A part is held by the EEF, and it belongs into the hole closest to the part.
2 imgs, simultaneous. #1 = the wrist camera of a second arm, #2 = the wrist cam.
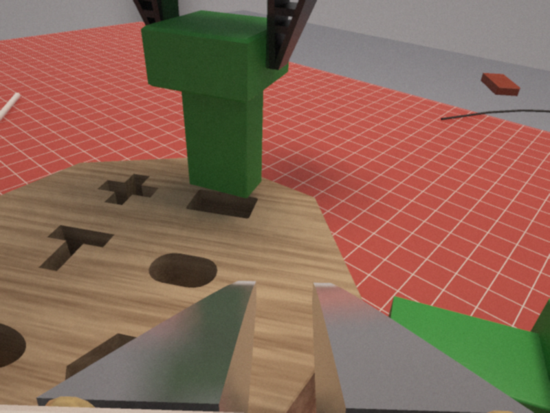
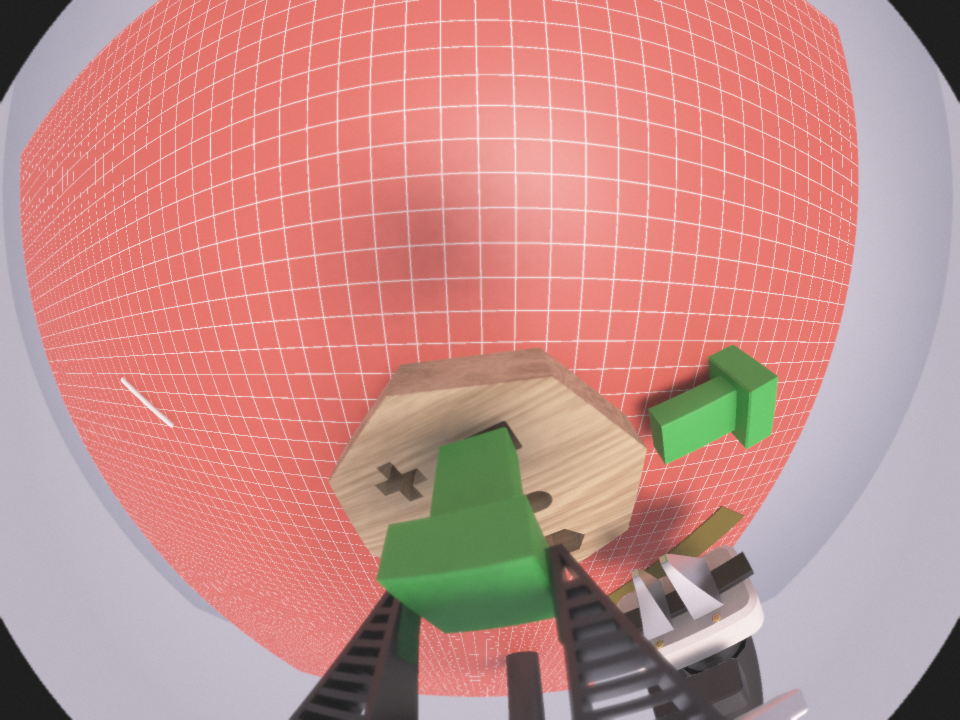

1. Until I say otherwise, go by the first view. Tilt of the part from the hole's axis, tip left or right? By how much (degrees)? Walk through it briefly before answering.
Tip at (225, 182)
50 mm back along its center line: (222, 66)
If it were straight, that would be at (222, 66)
The difference has a component of 0.0 px left
At about 2.71 px/mm, that's 0.0 / 2.71 = 0.0 mm
Its rear end leans asin(0.0 / 50) = 0° that way
Answer: 0°

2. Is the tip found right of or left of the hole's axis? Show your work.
Tip at (225, 182), hole at (222, 203)
Gap along the axis ≈ 8.0 mm
Pushed straight in, it lands at (226, 197)
Its miss has a component of 3.9 px right
Scale that way ≈ 2.26 px/mm
Offset = 3.9 / 2.26 = 1.7 mm
Answer: right

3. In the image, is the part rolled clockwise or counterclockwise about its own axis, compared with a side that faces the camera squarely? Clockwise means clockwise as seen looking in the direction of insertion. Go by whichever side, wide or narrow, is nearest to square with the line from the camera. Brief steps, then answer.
Across its tip, its midline runs from (198, 175) to (254, 189)
Square to the camera, that would run from (193, 183) to (257, 181)
So it's rolled about 28° clockwise
Answer: clockwise

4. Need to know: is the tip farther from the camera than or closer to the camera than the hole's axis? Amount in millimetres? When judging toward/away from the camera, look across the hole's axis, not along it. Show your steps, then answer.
The first view: tip at (225, 182), hole at (222, 203)
The second view: tip at (478, 452), hole at (484, 447)
Let g be the gap along the axis, d the offset away from the first view's camera, and s the offset to the right in the first view
s ≈ 1.7 mm
In the first view it looks 9.2 mm out along the axis: 0.83 g + 0.55 d = 9.2
In the second view it looks 1.7 mm out along the axis: 0.64 g - 0.52 d - 0.57 s = 1.7
Solving: g = 8.0 mm, d = 4.7 mm
Answer: 4.7 mm farther

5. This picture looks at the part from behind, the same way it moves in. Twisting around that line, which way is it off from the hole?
Clockwise.

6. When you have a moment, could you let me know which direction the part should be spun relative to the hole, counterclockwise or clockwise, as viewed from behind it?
Counterclockwise
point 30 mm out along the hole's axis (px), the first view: (220, 140)
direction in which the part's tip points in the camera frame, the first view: [-0.04, 0.83, 0.56]
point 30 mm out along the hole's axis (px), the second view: (485, 500)
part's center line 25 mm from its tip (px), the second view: (479, 499)
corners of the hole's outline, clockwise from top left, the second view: (445, 447), (504, 419), (523, 447), (466, 471)
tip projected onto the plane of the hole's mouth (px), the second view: (478, 439)
